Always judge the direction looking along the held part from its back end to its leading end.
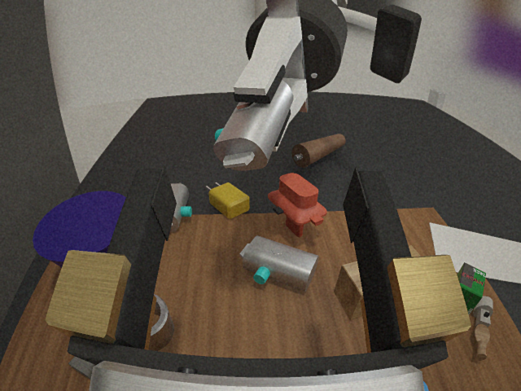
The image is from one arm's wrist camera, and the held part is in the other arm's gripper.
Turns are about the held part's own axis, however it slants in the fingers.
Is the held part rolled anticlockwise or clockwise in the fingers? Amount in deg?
clockwise, 20.6°
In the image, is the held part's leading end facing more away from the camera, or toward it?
toward
